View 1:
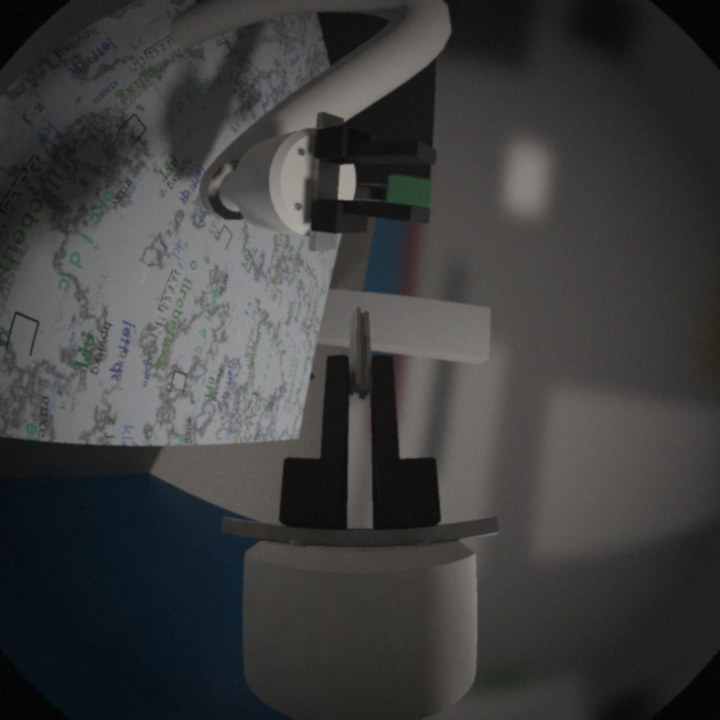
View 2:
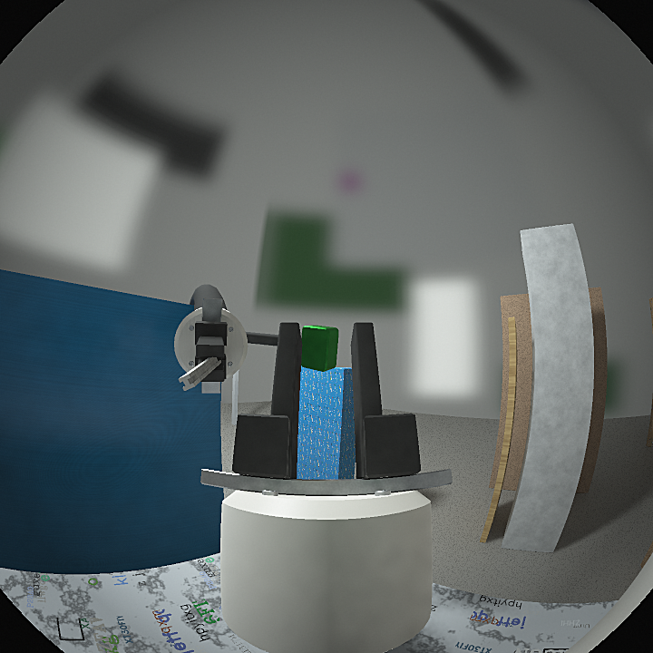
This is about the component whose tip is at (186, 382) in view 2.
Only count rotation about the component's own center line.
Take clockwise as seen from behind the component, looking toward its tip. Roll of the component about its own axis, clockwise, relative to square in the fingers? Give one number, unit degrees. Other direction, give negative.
28
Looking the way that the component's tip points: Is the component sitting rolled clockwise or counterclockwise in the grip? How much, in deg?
Clockwise, 28 deg
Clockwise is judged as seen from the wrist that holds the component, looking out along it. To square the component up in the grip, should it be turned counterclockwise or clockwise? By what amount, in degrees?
Counterclockwise, 28 deg
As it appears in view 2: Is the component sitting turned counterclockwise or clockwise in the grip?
Counterclockwise
